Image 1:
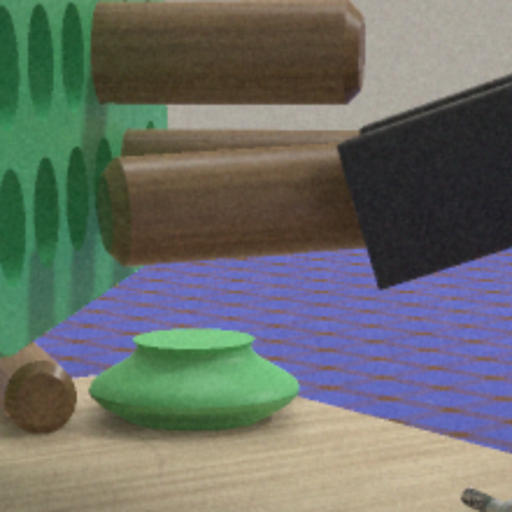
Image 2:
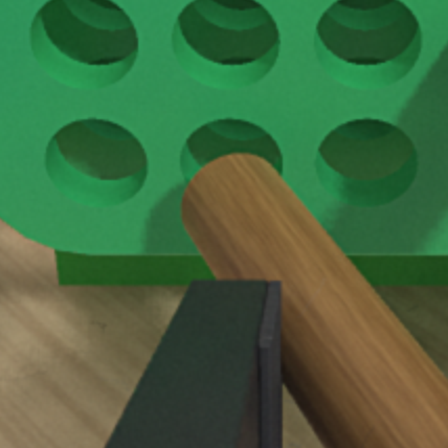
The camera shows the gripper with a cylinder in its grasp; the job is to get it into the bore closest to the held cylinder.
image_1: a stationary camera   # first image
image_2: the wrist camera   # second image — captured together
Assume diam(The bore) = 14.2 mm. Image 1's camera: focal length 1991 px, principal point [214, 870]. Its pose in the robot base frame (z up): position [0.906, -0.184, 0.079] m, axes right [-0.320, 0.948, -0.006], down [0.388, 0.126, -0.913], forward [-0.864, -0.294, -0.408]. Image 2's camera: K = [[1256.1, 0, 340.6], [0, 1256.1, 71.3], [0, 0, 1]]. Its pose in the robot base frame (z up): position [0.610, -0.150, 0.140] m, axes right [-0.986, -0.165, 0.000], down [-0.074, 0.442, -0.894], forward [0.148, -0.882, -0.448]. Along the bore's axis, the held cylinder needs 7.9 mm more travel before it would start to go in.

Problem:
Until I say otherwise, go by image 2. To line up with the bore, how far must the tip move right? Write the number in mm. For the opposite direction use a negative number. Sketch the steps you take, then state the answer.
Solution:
Tip at [226, 194], bore at [231, 163]
Gap along the axis ≈ 7.9 mm
Pushed straight in, it lands at [231, 163]
Its miss has a component of 0.1 px left
Scale that way ≈ 7.3 px/mm
Offset = 0.1 / 7.3 = 0.0 mm
=> 0.0
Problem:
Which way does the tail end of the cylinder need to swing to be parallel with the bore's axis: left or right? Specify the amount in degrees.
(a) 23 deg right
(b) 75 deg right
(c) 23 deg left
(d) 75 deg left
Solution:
c
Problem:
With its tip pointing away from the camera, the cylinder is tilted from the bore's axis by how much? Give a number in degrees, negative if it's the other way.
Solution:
6
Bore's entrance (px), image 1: [46, 212]
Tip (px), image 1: [105, 213]
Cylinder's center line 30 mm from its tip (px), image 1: [320, 198]
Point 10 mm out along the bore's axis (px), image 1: [120, 213]
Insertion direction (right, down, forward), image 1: [-0.99, -0.06, 0.15]
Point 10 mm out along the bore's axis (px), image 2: [225, 203]
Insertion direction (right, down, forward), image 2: [0.00, -0.45, 0.89]
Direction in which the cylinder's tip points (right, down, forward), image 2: [-0.41, -0.38, 0.83]
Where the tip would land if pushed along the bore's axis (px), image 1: [46, 212]
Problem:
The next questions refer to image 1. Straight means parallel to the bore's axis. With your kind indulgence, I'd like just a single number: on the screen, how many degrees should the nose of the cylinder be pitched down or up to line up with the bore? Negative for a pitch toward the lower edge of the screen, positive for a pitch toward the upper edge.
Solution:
+4°
